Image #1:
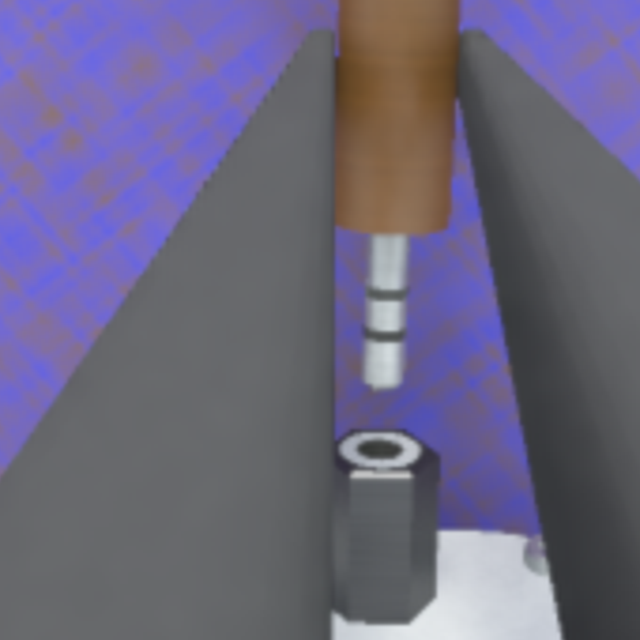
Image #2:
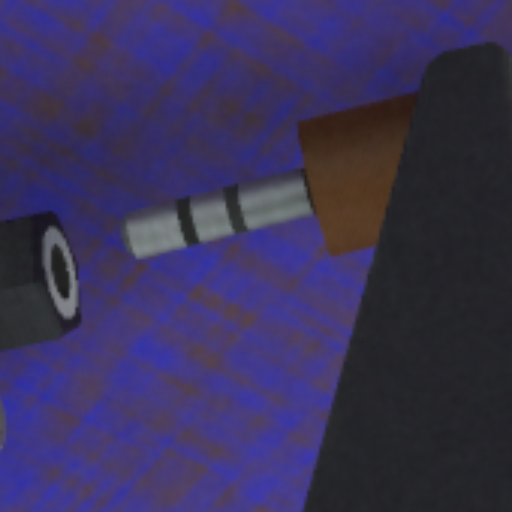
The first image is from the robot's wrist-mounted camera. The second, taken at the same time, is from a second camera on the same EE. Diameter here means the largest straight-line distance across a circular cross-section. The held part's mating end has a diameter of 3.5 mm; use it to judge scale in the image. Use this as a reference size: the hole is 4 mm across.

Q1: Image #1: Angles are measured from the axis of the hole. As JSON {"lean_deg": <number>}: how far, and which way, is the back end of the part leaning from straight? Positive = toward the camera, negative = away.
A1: {"lean_deg": -5.7}
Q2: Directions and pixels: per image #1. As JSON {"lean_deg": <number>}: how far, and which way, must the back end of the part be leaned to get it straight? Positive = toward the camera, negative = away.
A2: {"lean_deg": 5.7}
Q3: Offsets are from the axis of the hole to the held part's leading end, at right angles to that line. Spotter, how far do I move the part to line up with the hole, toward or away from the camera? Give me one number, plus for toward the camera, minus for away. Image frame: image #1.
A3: +2.8 mm
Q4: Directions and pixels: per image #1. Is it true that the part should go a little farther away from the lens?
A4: No
